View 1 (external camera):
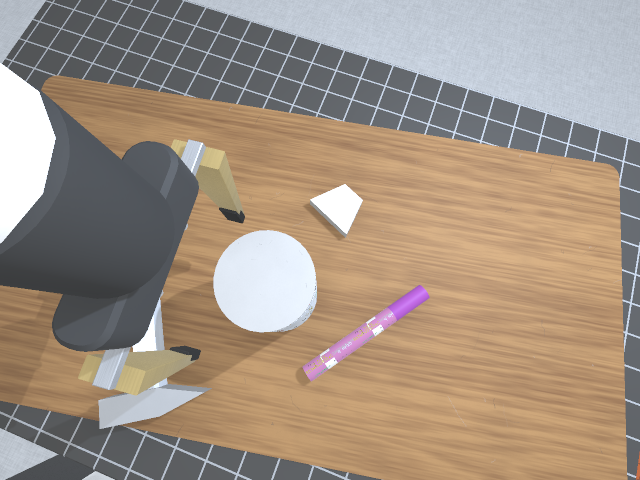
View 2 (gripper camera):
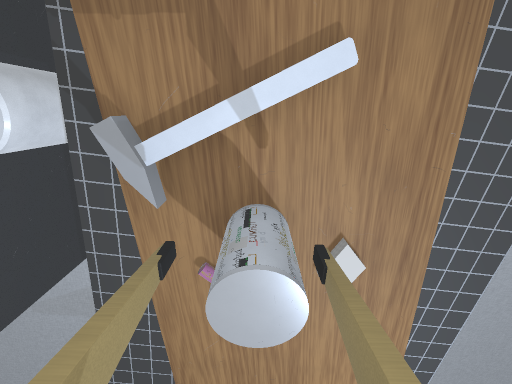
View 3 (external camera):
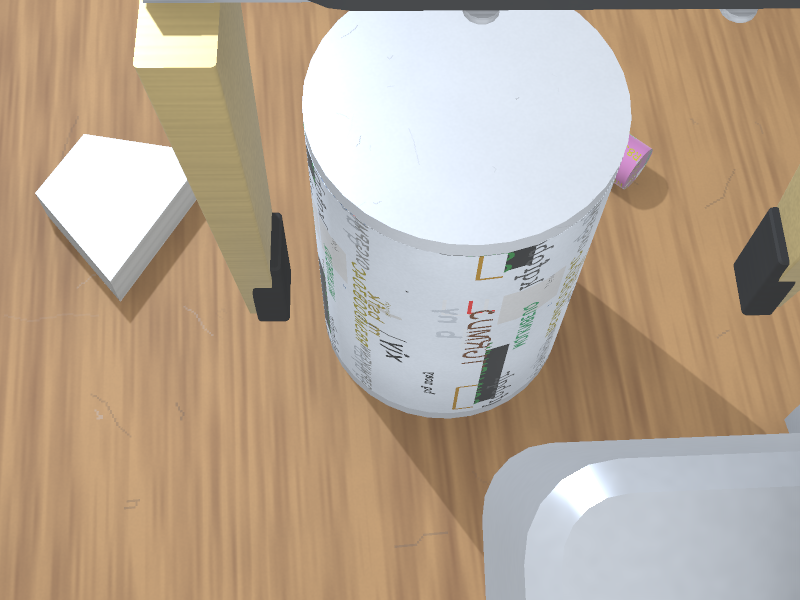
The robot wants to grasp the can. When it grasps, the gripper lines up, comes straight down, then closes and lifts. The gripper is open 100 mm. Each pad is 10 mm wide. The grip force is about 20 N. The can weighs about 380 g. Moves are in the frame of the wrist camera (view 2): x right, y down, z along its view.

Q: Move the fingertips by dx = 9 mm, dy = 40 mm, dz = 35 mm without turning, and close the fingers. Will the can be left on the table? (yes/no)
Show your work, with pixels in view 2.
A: Open fingertips: (200, 283) and (313, 286)
Their height above the table: 73 mm
Way in: clear.
The fingers overlap it by 37 mm from their tips.
Width at the pads: 72 mm
Once gripped, the pads press on it about 5° from head-on.
Weight: about 380 g
Center of mass: (257, 262), 10 mm horizontally from the middle of where it's gripped
The pads can hold that.
Answer: no

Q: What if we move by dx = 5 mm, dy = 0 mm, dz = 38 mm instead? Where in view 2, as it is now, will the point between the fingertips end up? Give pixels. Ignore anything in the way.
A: (252, 239)

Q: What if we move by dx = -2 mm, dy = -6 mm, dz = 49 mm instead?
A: (245, 230)
